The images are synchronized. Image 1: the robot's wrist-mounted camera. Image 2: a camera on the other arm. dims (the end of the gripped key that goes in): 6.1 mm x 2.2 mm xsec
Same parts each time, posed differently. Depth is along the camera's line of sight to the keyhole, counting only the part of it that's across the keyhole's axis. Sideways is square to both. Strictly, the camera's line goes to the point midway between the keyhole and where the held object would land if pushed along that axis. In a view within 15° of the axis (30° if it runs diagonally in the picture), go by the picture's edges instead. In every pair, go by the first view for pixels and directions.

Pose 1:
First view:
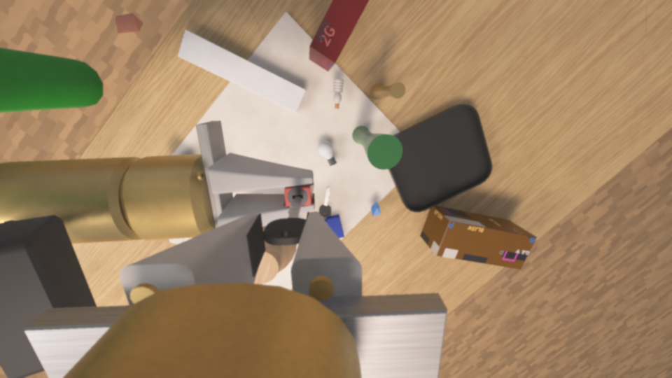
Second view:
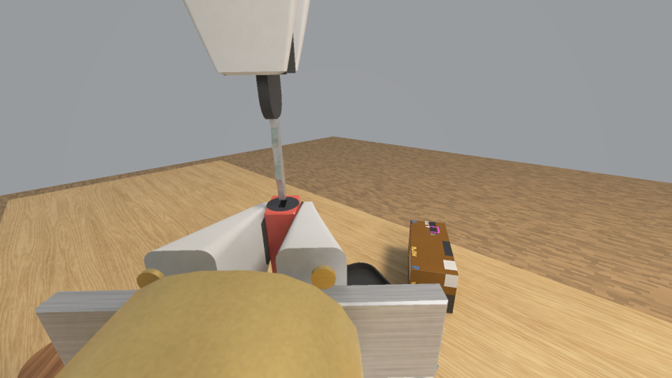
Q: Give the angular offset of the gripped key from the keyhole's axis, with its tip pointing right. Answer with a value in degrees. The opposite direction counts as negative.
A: 0
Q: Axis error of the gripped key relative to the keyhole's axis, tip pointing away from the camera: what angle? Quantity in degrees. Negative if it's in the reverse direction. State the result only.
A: 0
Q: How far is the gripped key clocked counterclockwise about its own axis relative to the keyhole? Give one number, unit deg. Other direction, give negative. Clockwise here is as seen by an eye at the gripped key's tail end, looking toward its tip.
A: 0
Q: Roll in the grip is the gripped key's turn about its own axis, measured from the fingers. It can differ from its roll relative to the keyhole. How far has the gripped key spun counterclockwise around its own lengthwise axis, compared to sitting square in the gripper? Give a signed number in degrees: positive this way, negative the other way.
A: 0
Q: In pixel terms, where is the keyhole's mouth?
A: (297, 197)
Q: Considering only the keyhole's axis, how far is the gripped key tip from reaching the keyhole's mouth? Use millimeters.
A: 2 mm

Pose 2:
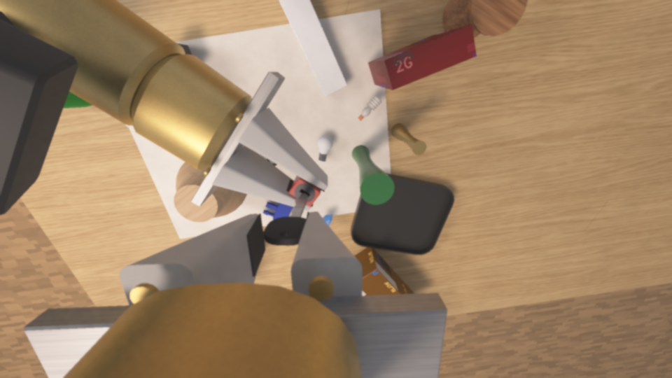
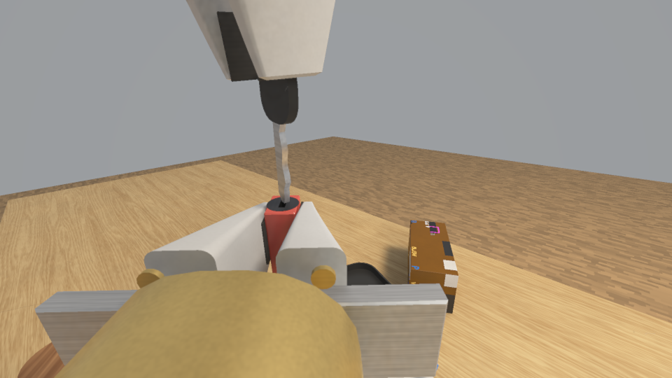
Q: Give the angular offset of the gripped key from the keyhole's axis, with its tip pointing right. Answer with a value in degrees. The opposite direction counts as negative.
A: 3
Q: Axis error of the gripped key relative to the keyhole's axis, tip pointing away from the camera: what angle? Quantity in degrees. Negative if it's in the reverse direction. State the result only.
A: -1
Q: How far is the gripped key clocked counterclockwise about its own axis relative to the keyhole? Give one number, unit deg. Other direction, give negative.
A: 38
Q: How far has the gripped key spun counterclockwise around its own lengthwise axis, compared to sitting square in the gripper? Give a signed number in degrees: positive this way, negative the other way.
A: -1
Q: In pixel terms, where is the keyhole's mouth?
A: (304, 193)
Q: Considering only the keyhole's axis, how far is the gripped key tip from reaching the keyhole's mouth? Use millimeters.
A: 1 mm

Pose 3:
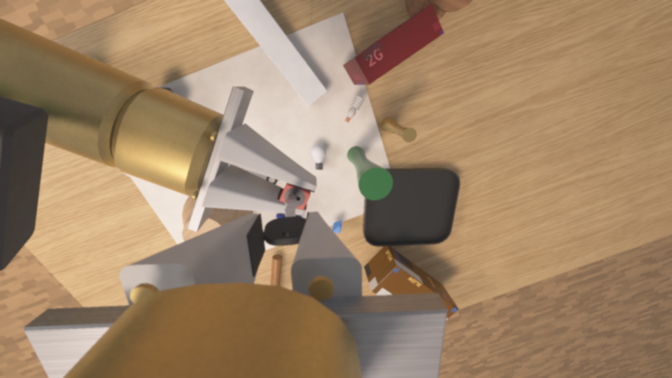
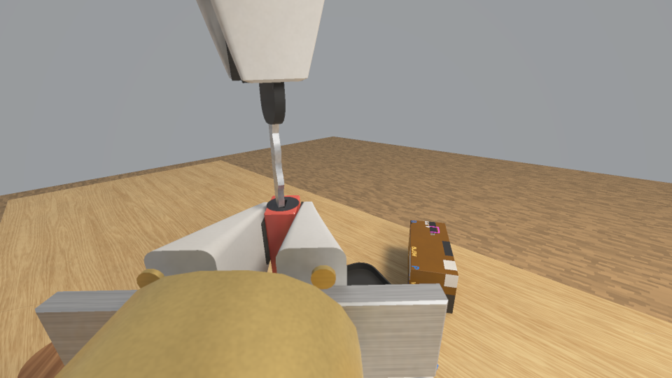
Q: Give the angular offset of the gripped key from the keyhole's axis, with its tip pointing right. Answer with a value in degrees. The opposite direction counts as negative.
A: -5
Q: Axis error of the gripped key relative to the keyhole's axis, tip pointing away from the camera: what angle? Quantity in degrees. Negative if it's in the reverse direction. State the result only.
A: -1
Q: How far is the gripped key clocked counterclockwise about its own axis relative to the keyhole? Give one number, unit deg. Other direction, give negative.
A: 26
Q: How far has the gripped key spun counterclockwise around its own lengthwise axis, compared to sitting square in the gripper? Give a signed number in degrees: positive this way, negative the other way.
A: 0
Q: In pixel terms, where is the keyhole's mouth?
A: (294, 197)
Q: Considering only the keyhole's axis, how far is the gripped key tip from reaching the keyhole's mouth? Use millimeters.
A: 0 mm

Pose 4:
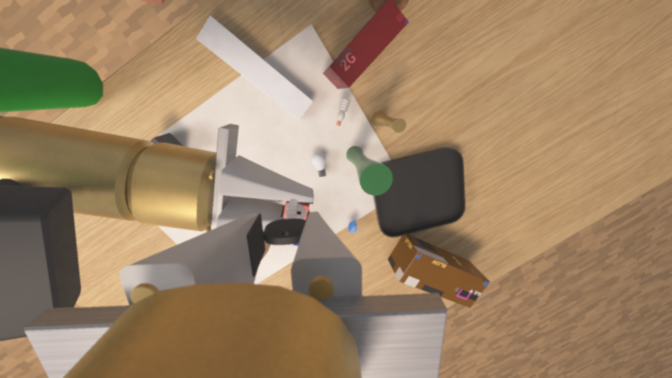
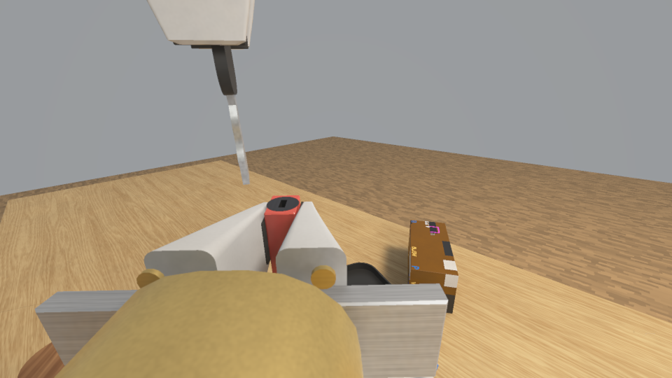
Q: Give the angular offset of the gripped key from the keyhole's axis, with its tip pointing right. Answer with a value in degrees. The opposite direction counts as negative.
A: -2
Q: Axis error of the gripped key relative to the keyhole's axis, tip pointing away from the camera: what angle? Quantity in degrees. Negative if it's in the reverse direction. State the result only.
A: 2
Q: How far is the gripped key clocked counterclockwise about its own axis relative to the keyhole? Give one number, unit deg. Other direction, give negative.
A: 13
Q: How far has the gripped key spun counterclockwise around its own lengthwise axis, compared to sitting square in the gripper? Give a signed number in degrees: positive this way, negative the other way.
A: 0
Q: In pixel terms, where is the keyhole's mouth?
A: (296, 212)
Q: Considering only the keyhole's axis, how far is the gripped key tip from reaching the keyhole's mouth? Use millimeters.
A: 10 mm

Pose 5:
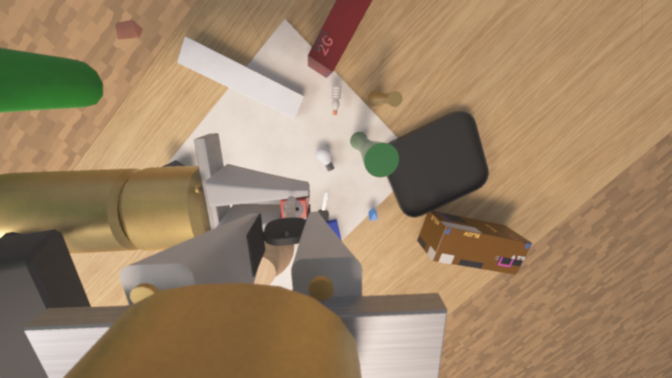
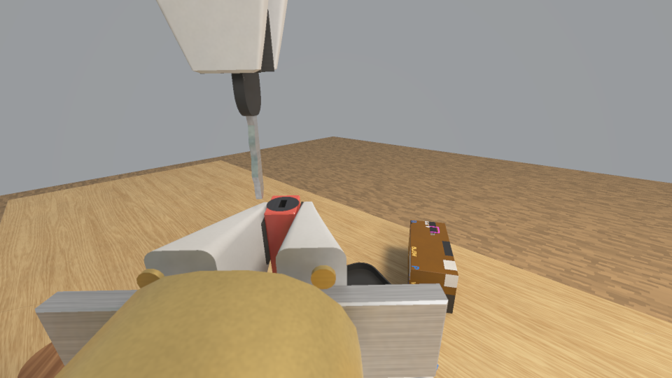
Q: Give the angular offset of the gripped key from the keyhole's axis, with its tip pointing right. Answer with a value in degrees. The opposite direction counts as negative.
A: -5
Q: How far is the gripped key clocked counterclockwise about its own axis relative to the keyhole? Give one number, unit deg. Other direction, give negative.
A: 0
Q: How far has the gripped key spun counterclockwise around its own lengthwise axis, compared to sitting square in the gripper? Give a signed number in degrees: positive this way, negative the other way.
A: 0
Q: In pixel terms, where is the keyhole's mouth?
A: (293, 209)
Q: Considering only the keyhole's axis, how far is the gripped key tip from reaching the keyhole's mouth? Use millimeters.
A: 3 mm
